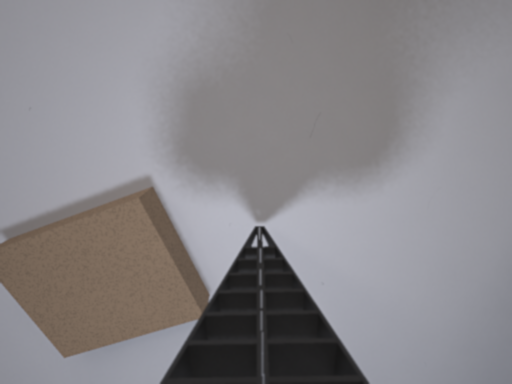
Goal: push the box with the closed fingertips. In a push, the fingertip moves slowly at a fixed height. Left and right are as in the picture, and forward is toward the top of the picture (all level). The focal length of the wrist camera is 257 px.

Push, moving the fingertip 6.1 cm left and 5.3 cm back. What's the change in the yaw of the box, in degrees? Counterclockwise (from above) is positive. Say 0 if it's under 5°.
-11

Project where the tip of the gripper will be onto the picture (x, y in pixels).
(180, 290)
